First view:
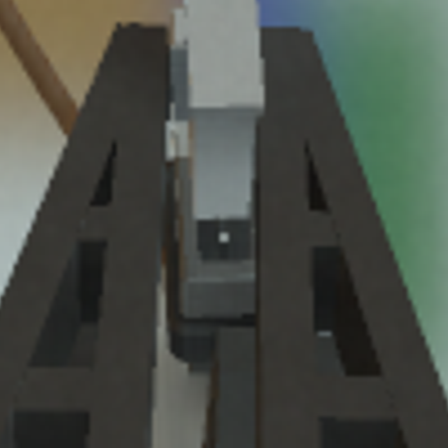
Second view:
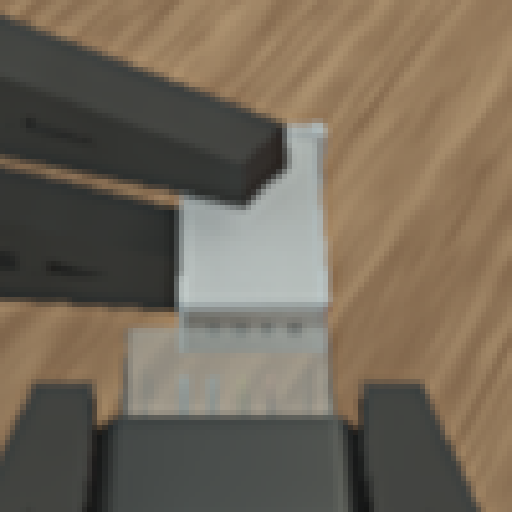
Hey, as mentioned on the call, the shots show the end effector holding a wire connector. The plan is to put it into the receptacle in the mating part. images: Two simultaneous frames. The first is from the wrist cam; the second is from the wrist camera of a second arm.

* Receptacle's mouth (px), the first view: (222, 199)
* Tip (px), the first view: (216, 156)
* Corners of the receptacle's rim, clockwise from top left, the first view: (191, 139), (244, 136), (254, 260), (198, 263)
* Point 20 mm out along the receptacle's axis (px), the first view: (226, 115)
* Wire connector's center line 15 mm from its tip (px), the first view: (219, 89)
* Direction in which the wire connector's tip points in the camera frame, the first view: [0.00, 0.42, 0.91]
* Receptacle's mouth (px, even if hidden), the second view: (227, 368)
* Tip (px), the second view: (254, 330)
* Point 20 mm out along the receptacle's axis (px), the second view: (227, 223)
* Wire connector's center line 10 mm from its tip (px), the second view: (252, 258)
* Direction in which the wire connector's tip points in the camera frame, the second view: [0.00, 0.58, -0.82]
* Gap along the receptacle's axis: 5.4 mm
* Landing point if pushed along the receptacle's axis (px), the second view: (255, 373)
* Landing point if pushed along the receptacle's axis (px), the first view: (216, 177)

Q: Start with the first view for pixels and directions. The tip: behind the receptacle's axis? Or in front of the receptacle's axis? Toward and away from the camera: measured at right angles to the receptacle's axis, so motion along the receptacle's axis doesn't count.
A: Behind

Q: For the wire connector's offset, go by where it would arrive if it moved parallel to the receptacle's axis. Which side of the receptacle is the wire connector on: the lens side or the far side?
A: the far side

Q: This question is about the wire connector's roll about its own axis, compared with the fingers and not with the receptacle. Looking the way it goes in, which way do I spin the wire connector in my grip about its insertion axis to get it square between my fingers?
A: Clockwise

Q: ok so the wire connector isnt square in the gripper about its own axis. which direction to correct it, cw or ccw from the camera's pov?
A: cw

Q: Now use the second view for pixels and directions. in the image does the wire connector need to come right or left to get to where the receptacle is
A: left
